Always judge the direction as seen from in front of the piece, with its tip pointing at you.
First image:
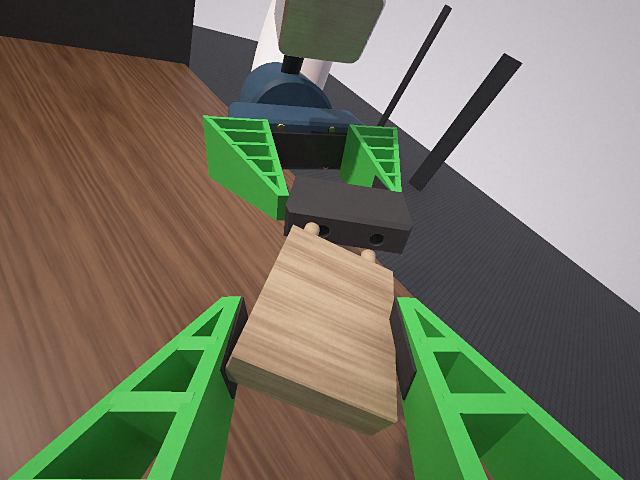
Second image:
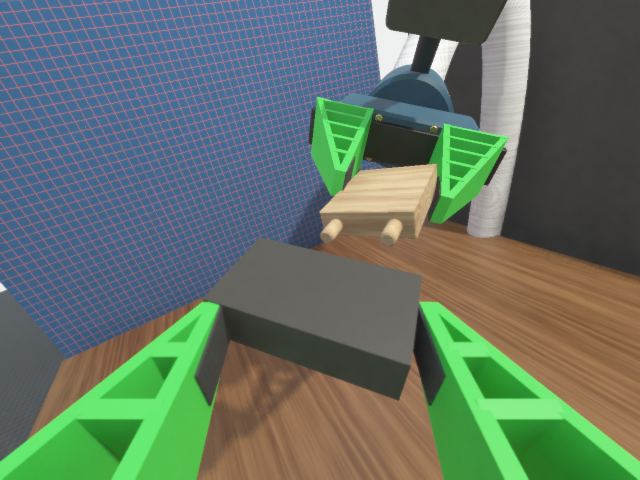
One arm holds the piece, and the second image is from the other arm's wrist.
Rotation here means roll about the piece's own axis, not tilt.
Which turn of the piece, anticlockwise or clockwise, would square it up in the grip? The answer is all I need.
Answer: clockwise
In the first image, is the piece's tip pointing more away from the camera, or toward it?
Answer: away
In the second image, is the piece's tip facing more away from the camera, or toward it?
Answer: toward
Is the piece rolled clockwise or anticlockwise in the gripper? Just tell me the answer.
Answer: anticlockwise
